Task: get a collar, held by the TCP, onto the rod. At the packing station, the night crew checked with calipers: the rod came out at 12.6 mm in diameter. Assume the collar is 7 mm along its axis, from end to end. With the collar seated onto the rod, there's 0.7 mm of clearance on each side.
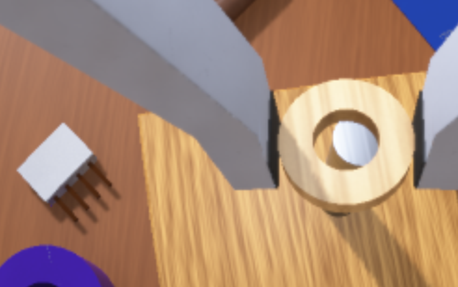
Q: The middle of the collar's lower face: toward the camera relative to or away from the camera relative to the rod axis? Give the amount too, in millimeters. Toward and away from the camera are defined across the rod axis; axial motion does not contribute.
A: Toward, 5.5 mm
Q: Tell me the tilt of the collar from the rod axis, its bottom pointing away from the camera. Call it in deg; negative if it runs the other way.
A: 0
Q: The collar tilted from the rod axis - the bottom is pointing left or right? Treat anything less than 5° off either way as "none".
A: Right
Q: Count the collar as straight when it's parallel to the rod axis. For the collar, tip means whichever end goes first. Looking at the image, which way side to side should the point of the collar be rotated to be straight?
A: Left
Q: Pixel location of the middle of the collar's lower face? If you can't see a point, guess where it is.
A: (346, 150)
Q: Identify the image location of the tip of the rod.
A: (361, 139)
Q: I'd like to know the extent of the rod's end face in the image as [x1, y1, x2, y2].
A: [333, 113, 388, 165]
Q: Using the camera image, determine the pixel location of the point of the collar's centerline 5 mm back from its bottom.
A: (346, 142)
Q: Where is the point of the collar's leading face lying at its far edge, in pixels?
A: (367, 96)
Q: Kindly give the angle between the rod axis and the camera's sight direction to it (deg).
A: 22°
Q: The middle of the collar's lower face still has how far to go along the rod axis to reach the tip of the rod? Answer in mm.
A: 4.3 mm
